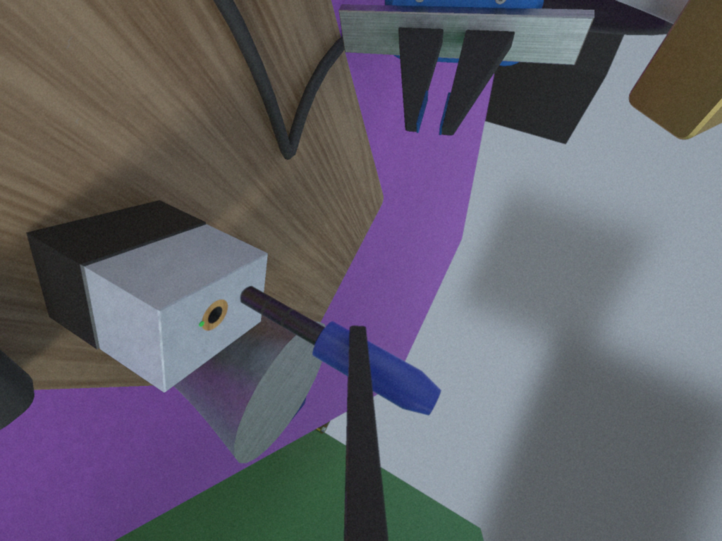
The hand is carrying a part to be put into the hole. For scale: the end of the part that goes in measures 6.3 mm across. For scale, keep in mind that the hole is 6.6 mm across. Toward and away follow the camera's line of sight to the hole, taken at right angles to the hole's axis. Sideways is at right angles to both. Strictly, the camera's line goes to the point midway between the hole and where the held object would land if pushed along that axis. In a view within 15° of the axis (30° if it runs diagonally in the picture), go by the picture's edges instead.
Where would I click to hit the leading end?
(244, 293)
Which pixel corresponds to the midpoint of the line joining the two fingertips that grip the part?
(356, 345)
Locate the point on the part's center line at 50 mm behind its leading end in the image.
(381, 372)
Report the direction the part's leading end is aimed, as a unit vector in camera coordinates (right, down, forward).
[-0.87, -0.44, 0.23]
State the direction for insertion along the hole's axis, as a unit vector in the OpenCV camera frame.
[-0.87, -0.39, 0.28]
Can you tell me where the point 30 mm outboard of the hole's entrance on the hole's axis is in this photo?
(286, 355)
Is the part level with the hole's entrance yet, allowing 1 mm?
No
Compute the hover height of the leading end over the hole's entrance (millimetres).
10 mm
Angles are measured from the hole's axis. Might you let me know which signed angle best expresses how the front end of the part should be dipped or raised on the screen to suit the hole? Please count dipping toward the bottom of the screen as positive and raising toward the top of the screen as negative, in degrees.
+1.8°
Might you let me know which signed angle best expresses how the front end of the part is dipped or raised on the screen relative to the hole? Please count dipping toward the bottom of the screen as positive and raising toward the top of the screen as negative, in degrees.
-1.8°
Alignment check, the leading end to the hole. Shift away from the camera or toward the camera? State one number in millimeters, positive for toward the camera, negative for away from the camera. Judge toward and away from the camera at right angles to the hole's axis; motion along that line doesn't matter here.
-8
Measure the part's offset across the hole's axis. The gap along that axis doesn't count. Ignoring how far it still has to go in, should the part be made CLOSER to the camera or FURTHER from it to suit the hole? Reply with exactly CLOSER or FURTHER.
FURTHER
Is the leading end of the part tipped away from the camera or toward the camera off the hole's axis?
Toward
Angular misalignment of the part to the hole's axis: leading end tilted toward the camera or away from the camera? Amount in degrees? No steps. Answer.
Toward, 3.5°
